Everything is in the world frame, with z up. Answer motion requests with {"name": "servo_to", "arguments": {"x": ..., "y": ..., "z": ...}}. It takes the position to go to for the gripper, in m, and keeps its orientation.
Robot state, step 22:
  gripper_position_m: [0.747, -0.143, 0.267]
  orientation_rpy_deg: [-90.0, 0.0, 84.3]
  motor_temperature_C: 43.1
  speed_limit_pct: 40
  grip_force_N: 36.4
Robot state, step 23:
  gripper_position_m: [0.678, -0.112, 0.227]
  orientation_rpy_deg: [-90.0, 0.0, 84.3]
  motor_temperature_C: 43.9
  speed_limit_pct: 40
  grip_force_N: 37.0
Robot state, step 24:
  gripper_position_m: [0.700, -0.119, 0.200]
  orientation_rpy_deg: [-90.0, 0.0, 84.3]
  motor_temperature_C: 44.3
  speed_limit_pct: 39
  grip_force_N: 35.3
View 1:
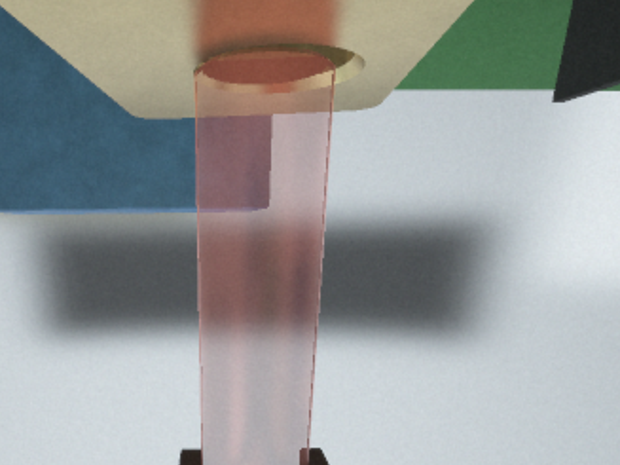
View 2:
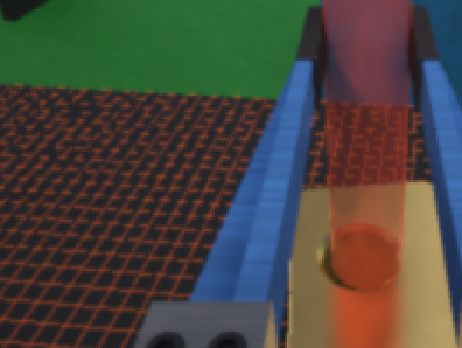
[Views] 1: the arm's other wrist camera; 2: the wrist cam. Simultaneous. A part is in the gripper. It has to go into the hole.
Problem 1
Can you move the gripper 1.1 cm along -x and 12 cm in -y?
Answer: {"name": "servo_to", "arguments": {"x": 0.689, "y": -0.239, "z": 0.200}}

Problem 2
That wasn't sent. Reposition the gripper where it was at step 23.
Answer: {"name": "servo_to", "arguments": {"x": 0.678, "y": -0.112, "z": 0.227}}
